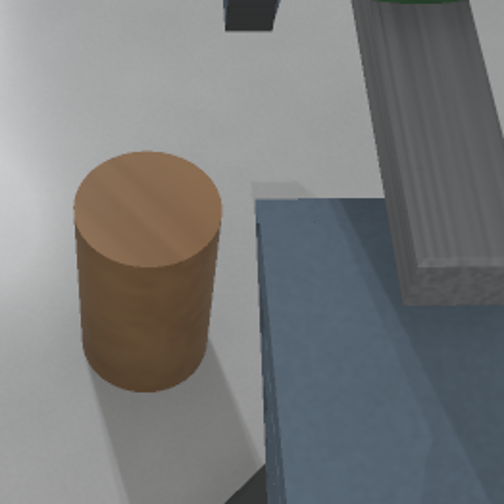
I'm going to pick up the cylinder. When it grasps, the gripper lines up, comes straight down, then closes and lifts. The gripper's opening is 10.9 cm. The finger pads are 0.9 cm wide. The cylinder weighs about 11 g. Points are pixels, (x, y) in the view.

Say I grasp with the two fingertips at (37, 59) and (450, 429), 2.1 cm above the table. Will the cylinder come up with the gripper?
No
